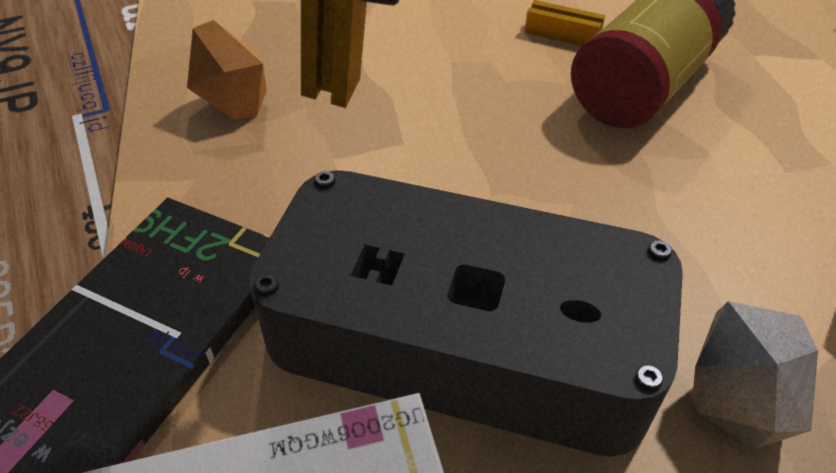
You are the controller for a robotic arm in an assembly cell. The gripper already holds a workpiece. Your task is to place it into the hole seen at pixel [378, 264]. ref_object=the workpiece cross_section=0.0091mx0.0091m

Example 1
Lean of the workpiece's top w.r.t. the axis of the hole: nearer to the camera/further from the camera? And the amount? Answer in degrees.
6 degrees nearer
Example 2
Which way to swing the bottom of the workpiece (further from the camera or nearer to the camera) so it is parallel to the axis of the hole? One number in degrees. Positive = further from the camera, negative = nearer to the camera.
-6
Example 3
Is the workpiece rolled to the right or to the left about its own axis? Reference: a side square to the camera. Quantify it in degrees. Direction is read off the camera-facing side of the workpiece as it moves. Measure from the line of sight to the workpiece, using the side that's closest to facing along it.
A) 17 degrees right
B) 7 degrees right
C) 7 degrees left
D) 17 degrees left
D
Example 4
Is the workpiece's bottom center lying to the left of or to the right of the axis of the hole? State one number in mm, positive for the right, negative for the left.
-6.9
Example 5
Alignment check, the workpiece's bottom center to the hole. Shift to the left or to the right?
Right
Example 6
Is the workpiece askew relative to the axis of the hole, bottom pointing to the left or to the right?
Left
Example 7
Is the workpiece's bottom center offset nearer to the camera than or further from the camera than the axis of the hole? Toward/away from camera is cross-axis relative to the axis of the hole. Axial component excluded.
Further
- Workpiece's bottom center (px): (330, 87)
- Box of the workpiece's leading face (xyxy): [300, 68, 360, 107]
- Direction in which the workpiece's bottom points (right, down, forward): [-0.13, 0.60, 0.79]
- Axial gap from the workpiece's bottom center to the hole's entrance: 40.7 mm
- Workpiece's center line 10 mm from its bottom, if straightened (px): (326, 42)
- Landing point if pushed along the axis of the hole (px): (345, 228)
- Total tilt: 9 degrees
